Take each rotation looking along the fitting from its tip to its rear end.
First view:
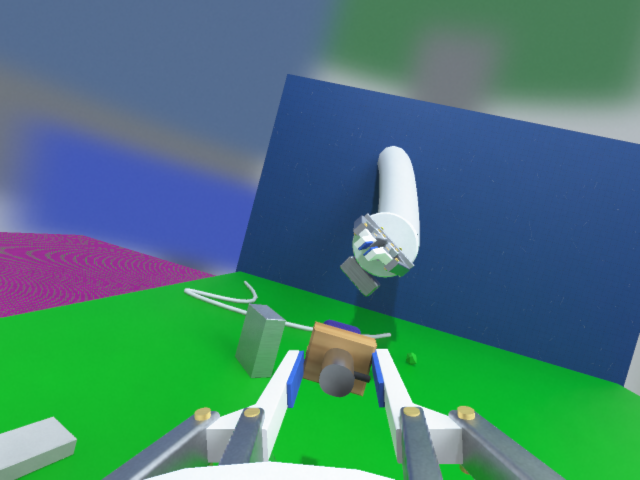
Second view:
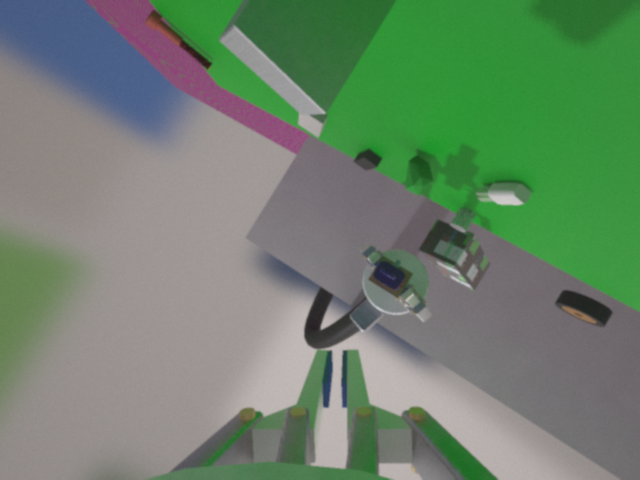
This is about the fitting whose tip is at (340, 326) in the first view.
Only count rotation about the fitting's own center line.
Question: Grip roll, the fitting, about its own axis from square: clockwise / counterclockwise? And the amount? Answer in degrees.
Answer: Counterclockwise, 18 degrees
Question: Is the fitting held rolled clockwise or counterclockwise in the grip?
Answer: Counterclockwise
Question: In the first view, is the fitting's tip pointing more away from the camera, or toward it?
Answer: Away
